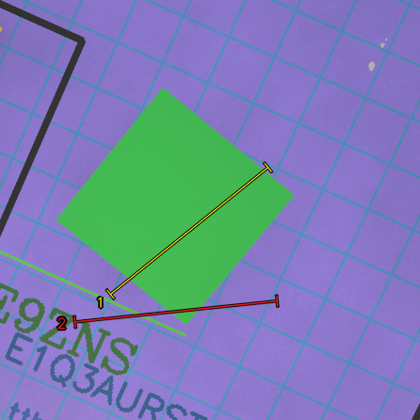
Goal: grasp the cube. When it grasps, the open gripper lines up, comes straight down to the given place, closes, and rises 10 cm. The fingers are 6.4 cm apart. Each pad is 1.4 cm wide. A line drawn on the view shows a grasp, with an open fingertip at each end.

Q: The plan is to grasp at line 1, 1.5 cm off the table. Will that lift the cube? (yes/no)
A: yes
